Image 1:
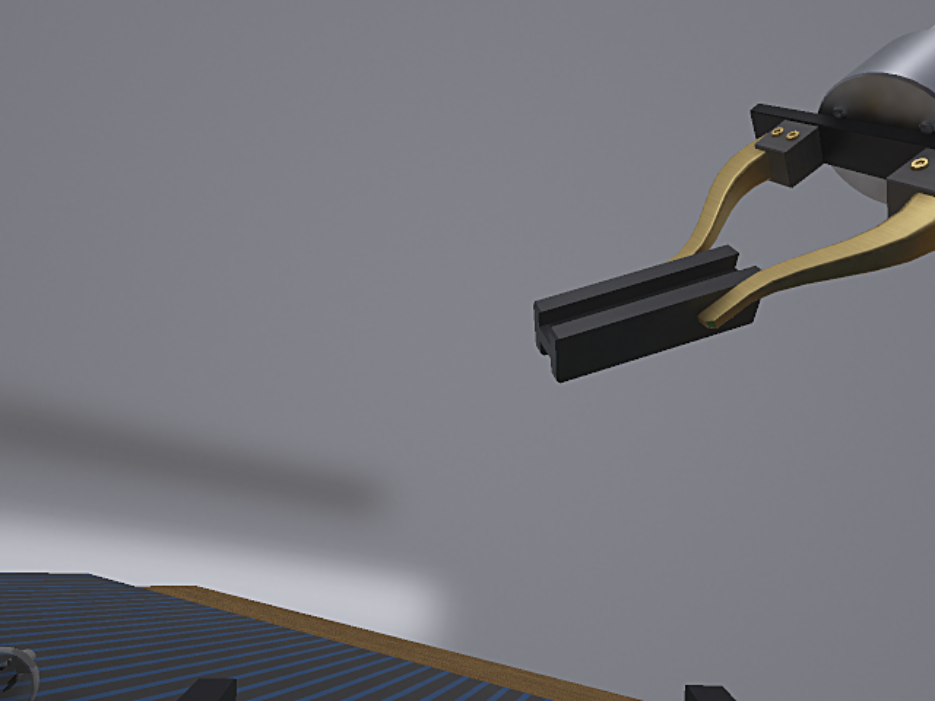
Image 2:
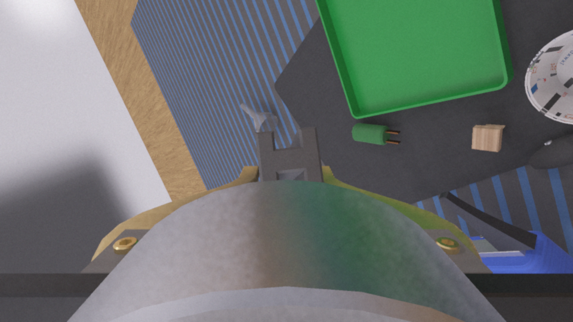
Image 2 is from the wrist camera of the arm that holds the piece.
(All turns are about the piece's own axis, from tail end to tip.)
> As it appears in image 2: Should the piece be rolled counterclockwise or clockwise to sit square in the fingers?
Clockwise
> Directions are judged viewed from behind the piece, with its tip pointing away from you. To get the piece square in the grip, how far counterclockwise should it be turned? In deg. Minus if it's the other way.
-7
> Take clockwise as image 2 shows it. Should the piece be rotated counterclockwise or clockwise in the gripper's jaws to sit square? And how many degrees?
Clockwise, 7 deg
